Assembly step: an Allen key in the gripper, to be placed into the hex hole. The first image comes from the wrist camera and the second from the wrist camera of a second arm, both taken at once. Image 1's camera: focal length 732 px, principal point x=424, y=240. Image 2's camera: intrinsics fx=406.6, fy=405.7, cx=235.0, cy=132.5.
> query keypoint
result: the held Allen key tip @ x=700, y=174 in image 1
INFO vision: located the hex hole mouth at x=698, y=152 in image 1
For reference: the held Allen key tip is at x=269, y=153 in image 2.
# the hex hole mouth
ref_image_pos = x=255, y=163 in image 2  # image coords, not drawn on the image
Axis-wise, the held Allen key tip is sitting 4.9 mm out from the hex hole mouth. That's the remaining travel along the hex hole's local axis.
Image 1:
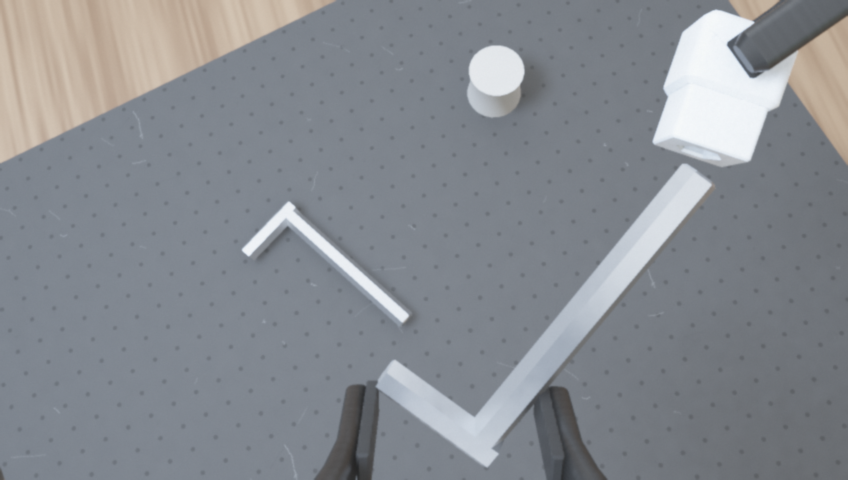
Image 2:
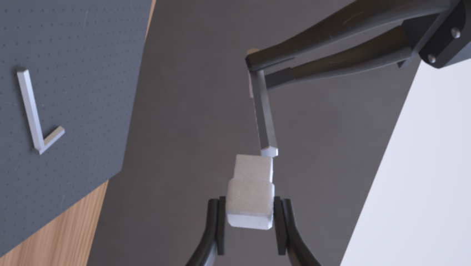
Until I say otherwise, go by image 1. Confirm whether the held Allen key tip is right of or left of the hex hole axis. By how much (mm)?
right, 1.6 mm
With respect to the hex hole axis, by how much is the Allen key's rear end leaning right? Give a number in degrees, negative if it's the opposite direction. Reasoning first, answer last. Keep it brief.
Tip at x=700, y=174
50 mm back along its center line: x=538, y=369
If it were straight, that would be at x=613, y=422
The difference has a component of 89.5 px left
At about 5.21 px/mm, that's 89.5 / 5.21 = 17.2 mm
Its rear end leans asin(17.2 / 50) = 20° that way, so its tip points right
So: -20
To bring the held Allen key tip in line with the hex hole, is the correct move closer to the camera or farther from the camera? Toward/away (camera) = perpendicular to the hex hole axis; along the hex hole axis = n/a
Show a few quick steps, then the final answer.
Image 1: tip at x=700, y=174, hex hole at x=698, y=152
Image 2: tip at x=269, y=153, hex hole at x=255, y=163
Let g be the gap along the axis, d the offset away from image 1's camera, and s the offset to the right in image 1
s ≈ 1.6 mm
In image 1 it looks 3.8 mm out along the axis: 0.98 g + 0.19 d = 3.8
In image 2 it looks 5.4 mm across the axis (right is positive): -0.98 d + 0.2 s = 5.4
Solving: g = 4.9 mm, d = -5.2 mm
So: farther
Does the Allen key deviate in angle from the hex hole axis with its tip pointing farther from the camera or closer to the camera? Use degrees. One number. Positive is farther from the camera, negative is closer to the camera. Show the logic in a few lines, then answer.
If it were straight, the Allen key would be seen about 81° from end-on
It's seen about 87° from end-on
Its rear end leans 87 - 81 = 6° farther from the camera, so its tip points closer to the camera
So: -6
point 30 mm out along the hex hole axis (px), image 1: x=648, y=296
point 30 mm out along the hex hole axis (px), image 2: x=261, y=101
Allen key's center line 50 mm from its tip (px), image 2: x=257, y=81
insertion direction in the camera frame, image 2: [-0.12, 0.88, -0.47]
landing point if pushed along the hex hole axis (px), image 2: x=268, y=164
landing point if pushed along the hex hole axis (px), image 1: x=709, y=149
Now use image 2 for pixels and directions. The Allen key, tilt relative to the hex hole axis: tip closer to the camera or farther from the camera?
closer
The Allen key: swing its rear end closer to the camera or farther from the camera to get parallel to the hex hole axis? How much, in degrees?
closer, 19°
